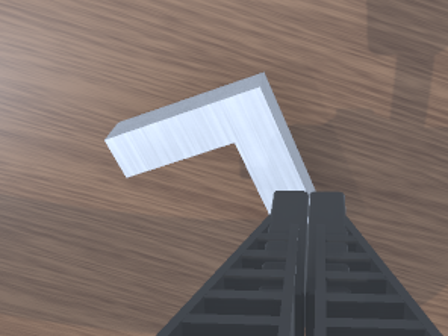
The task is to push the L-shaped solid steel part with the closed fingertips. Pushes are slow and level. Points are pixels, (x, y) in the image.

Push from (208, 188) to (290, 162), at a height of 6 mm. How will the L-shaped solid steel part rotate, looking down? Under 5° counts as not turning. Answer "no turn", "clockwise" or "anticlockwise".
anticlockwise
